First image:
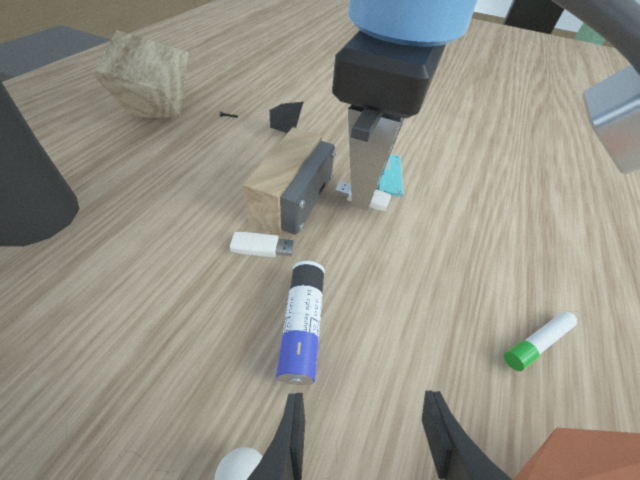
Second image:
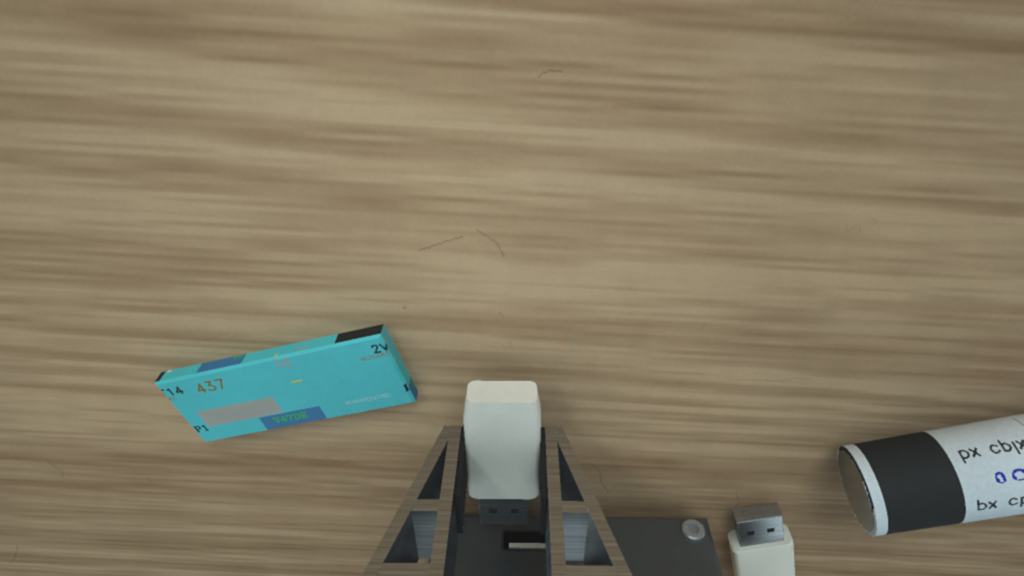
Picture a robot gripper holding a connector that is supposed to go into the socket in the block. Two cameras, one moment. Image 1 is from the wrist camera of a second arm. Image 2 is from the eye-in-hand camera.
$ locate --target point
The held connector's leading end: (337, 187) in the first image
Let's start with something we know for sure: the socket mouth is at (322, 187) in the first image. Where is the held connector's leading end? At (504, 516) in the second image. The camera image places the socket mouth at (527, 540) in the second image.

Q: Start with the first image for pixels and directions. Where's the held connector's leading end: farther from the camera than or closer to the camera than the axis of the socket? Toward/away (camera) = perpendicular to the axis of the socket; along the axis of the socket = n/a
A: farther

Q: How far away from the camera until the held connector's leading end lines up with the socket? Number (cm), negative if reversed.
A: -0.40
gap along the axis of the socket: 1.11 cm
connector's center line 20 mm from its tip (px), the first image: (360, 194)
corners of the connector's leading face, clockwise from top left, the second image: (481, 508), (528, 509), (528, 525), (480, 524)
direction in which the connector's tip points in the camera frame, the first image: [-0.93, -0.33, 0.19]

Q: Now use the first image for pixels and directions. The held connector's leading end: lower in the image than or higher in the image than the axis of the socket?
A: higher

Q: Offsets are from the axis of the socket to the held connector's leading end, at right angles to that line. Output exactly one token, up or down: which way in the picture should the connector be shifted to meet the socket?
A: down
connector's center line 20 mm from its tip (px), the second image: (503, 465)
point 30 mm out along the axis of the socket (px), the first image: (356, 198)
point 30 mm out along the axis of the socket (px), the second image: (528, 467)
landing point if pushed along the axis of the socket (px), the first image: (324, 183)
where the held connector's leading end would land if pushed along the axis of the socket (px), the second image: (504, 541)
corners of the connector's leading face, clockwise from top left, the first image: (339, 180), (339, 184), (334, 193), (335, 189)
